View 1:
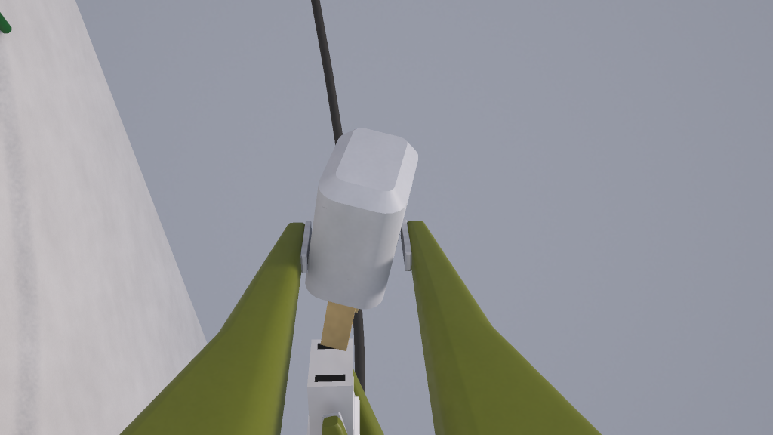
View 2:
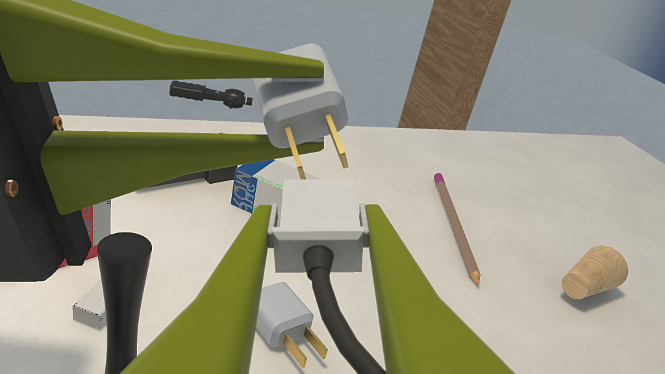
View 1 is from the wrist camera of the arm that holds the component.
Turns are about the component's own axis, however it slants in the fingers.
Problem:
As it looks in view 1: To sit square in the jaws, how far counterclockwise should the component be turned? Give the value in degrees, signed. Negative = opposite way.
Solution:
12.8
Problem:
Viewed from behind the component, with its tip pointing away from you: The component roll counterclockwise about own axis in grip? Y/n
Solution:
no
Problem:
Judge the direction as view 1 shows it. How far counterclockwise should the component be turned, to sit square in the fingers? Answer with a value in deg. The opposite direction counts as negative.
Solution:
12.8
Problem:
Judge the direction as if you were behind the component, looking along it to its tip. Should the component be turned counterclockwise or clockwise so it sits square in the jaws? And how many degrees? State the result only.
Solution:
12.8° counterclockwise
